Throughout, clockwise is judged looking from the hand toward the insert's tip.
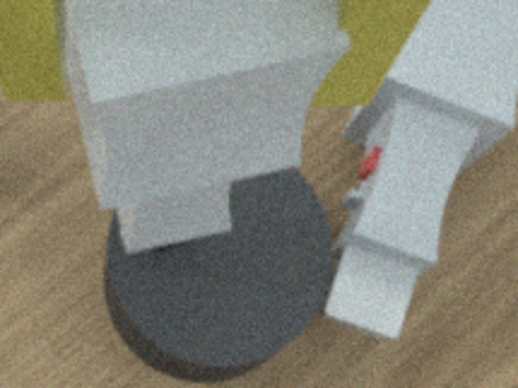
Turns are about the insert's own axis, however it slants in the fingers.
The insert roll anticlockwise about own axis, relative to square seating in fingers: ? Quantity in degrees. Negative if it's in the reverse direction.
14
